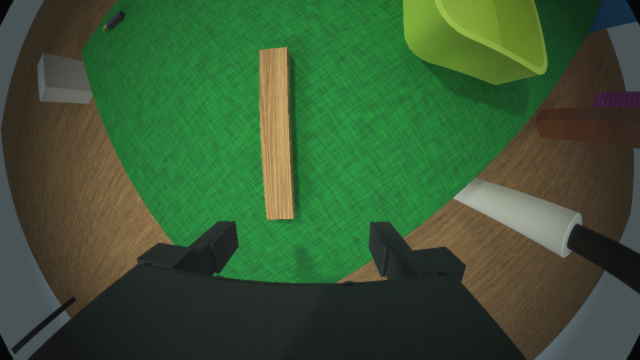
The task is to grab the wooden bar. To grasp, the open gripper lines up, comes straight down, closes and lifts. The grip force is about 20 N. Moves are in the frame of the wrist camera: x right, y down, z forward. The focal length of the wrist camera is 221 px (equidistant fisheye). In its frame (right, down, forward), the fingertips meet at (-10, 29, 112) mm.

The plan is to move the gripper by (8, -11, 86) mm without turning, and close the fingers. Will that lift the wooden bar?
No
